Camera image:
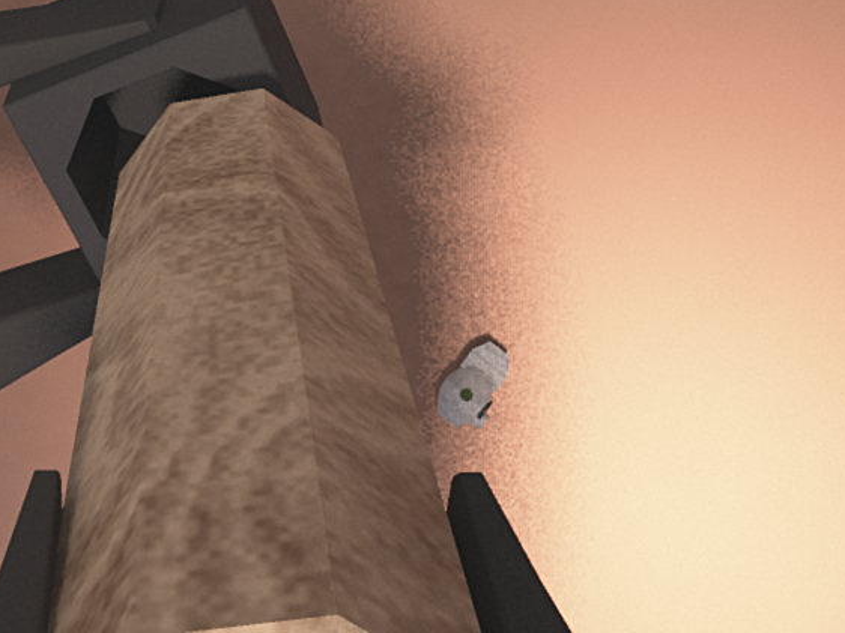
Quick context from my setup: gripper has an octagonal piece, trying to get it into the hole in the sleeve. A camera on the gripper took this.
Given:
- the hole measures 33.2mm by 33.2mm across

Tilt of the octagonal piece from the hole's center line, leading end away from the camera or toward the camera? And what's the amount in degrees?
4° away

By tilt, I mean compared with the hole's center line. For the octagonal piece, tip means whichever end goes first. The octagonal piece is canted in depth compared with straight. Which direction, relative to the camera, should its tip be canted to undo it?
Toward the camera
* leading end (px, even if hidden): (235, 193)

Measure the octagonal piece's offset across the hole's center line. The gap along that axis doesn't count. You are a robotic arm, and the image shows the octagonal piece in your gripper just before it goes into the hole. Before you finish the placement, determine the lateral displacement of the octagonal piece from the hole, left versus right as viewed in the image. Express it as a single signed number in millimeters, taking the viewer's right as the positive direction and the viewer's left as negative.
+9.1 mm
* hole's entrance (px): (176, 169)
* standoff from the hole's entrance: 12.5 mm

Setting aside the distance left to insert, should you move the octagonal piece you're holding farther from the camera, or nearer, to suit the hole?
Farther

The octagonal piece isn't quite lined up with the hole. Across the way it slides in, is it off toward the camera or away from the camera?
toward

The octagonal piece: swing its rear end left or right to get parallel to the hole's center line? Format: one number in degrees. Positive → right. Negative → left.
0
